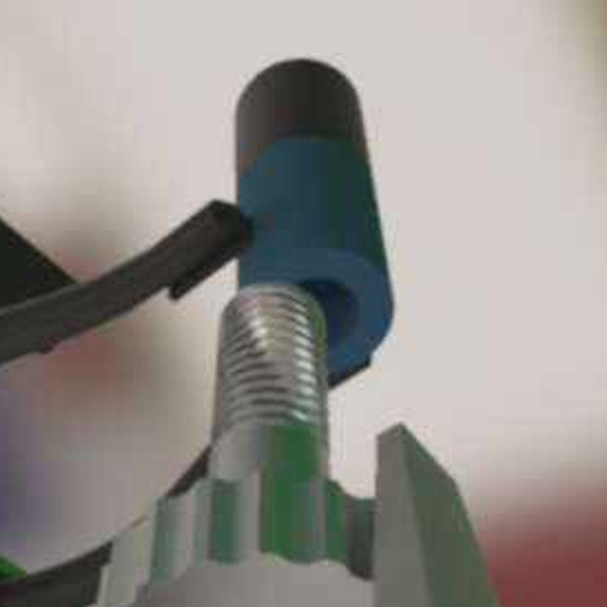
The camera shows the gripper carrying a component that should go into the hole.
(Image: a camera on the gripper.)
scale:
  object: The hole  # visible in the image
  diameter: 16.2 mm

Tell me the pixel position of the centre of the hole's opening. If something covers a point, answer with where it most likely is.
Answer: [315, 315]

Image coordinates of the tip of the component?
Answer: [271, 324]

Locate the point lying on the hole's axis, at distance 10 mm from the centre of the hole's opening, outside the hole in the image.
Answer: [319, 350]

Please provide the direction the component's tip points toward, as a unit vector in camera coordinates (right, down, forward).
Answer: [0.04, -0.72, 0.69]

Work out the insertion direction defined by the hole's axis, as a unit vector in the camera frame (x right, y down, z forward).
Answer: [0.00, -0.74, 0.67]

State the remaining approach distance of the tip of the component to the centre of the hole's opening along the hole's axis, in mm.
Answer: 32.3 mm

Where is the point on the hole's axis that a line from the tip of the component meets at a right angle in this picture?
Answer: [327, 437]

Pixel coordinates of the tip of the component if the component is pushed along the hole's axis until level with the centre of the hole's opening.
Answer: [265, 204]

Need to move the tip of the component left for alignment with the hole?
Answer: No

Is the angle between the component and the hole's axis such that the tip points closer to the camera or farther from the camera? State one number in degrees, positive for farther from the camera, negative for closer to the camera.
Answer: 2

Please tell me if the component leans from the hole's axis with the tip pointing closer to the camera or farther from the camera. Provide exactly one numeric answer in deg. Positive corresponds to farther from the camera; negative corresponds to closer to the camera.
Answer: 2

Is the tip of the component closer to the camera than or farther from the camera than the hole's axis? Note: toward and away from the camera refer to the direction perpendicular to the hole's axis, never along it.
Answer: Closer

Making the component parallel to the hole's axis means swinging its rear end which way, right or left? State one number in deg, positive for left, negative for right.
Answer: -2

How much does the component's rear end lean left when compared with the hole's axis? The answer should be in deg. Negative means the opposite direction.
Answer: 2
